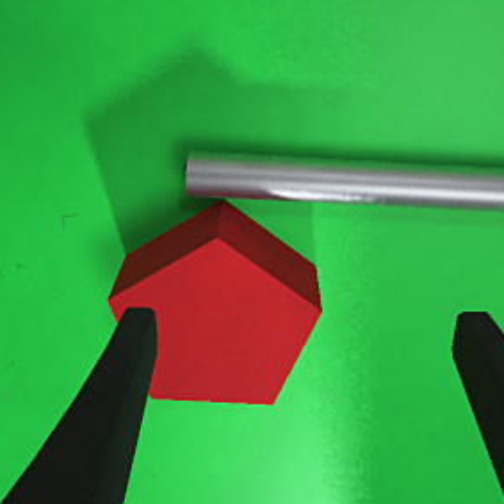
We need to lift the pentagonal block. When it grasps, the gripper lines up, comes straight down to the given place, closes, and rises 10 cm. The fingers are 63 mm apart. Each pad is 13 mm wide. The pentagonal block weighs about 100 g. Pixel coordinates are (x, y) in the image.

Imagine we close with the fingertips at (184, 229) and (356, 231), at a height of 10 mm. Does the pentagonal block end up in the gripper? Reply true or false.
false
